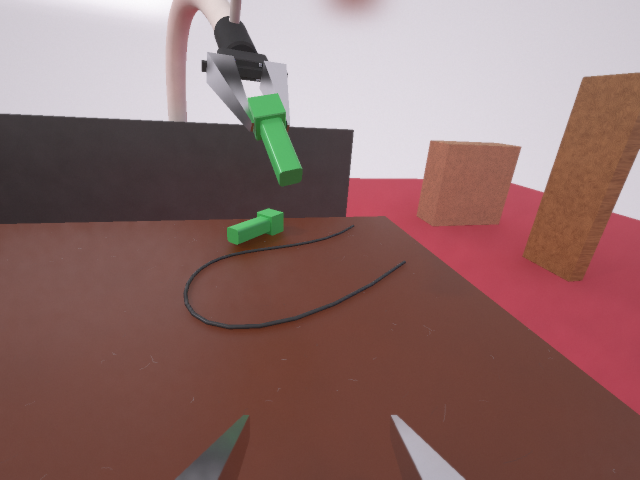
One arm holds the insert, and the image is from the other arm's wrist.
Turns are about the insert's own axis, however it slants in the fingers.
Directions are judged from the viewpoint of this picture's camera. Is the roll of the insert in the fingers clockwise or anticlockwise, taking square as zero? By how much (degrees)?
Anticlockwise, 14°
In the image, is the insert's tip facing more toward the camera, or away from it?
Toward
